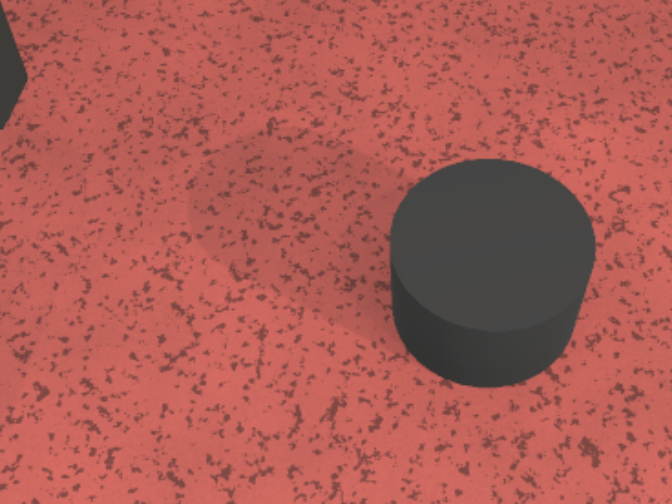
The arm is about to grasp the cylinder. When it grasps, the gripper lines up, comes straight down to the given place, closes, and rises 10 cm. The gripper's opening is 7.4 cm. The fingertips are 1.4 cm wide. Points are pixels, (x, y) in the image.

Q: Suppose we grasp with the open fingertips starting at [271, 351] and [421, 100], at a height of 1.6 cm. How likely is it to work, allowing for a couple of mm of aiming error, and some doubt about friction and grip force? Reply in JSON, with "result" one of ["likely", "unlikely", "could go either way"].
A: {"result": "unlikely"}
